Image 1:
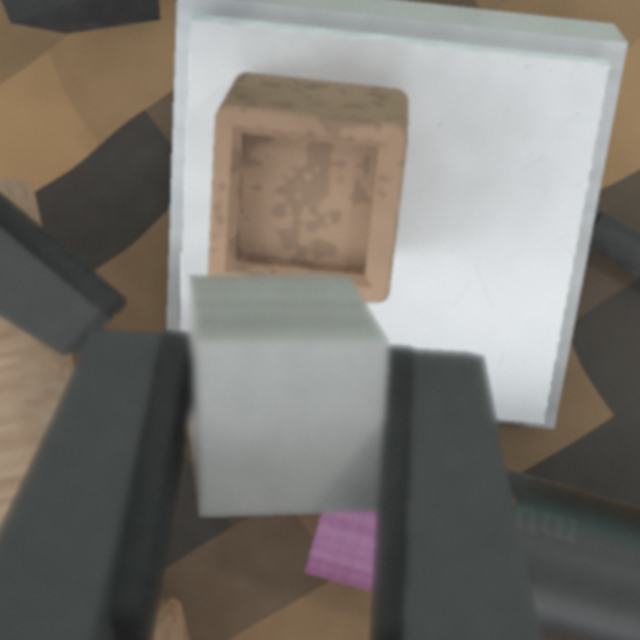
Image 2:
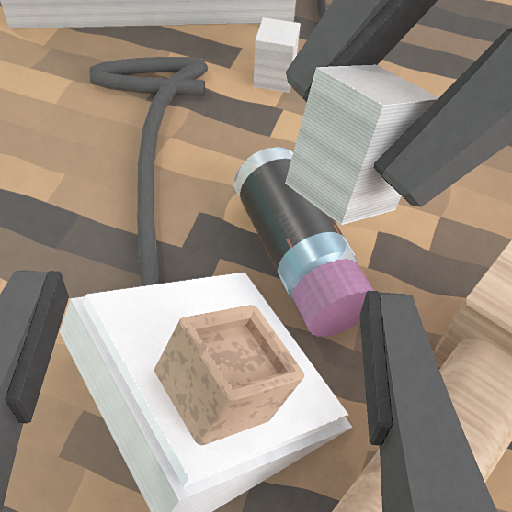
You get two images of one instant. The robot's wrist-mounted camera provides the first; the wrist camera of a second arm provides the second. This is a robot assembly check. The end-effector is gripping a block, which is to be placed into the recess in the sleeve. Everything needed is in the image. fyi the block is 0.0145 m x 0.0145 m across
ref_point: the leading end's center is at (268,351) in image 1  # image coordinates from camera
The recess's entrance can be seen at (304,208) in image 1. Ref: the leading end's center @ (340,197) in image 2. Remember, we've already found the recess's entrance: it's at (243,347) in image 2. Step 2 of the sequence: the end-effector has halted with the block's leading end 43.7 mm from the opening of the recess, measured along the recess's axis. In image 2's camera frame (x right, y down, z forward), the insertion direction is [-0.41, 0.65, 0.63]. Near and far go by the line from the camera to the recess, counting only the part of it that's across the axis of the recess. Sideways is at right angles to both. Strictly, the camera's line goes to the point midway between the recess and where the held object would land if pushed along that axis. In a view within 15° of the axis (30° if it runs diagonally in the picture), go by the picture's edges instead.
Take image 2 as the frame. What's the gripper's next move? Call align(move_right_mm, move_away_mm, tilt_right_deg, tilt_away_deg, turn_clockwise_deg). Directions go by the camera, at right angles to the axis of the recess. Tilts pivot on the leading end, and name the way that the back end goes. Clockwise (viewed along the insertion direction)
align(0.2, 0.4, 13, 1, 3)
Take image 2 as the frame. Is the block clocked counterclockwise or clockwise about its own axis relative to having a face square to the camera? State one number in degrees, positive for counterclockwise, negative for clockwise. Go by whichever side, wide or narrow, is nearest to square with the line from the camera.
-36
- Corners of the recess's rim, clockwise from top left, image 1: (241,135), (378,150), (364,278), (234,264)
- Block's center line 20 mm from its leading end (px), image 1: (291,427)
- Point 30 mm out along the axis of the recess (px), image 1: (282,300)
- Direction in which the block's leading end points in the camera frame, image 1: [-0.16, -0.34, 0.92]
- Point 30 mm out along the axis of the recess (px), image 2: (306,251)
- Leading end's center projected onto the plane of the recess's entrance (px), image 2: (242,347)
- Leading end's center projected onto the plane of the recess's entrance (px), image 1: (304,205)
